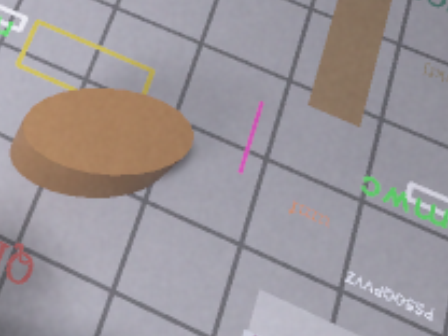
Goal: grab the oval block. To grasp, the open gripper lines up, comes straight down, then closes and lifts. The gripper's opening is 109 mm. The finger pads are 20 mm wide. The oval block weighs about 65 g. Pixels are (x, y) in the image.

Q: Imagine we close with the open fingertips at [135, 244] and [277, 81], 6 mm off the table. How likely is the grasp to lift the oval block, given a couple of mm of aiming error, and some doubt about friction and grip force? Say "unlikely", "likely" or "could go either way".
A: unlikely
